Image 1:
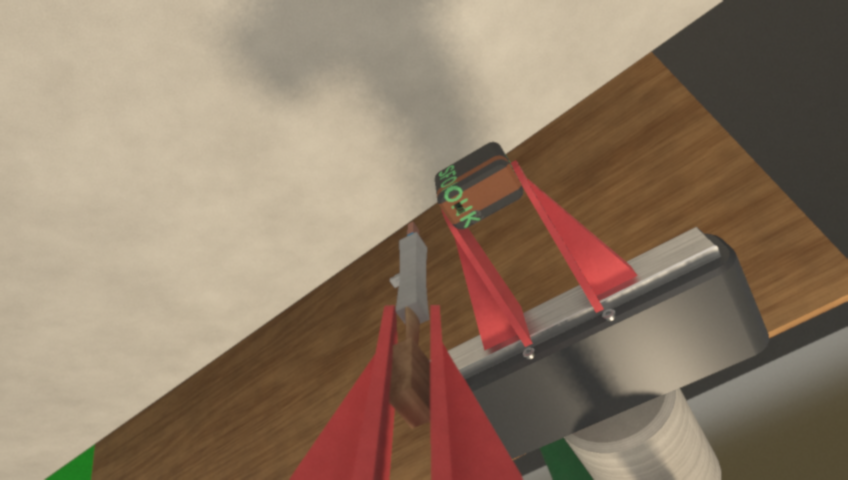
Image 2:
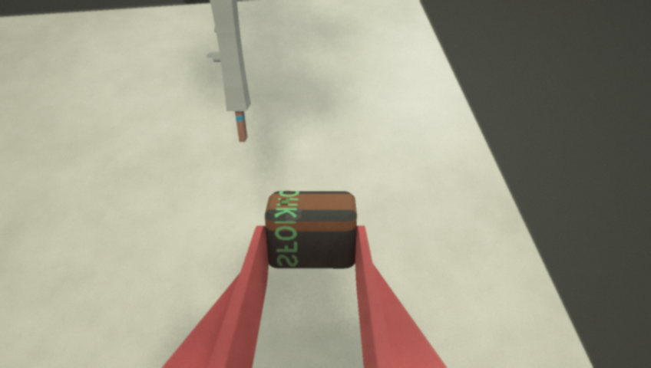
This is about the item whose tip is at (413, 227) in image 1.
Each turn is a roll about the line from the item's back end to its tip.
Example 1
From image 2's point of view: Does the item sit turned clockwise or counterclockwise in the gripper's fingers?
Counterclockwise
